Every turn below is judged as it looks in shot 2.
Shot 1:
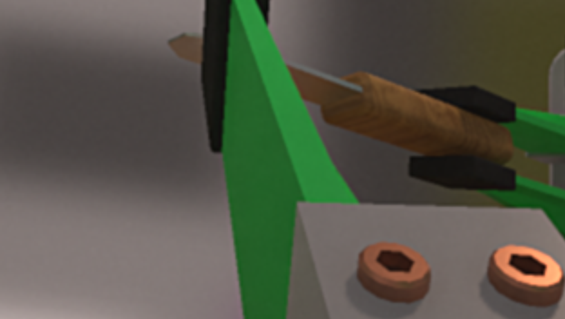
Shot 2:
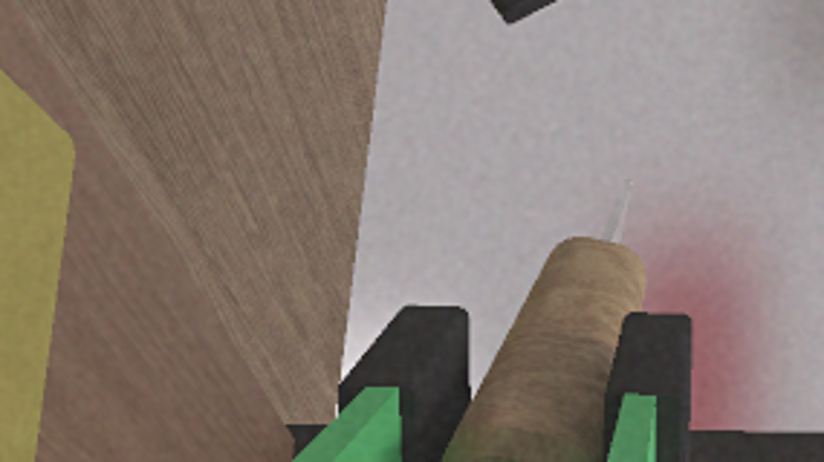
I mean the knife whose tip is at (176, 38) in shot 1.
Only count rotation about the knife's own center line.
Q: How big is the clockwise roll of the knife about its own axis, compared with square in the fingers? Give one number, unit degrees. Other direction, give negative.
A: 11.3
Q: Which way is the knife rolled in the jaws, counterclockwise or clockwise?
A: Clockwise
